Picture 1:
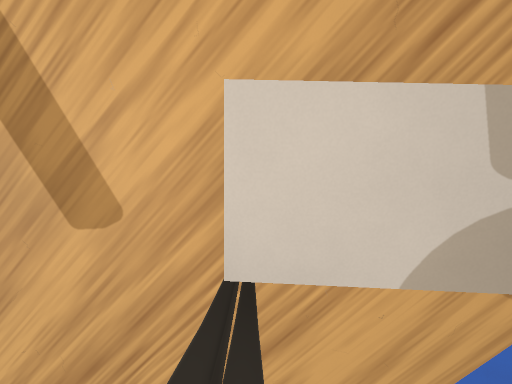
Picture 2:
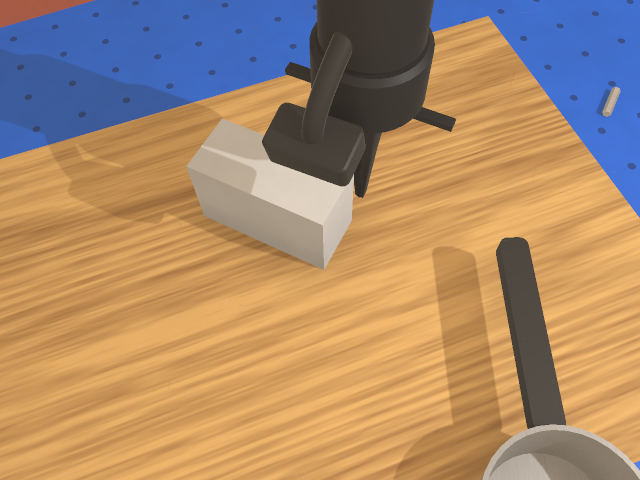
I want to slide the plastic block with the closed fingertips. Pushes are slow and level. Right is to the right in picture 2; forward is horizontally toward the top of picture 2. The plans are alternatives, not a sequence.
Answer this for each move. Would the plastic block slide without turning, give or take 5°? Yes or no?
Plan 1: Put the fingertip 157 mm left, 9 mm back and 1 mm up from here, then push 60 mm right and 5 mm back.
Yes
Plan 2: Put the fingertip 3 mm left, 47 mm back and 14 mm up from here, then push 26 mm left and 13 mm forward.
Yes
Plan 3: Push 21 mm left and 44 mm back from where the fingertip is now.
No
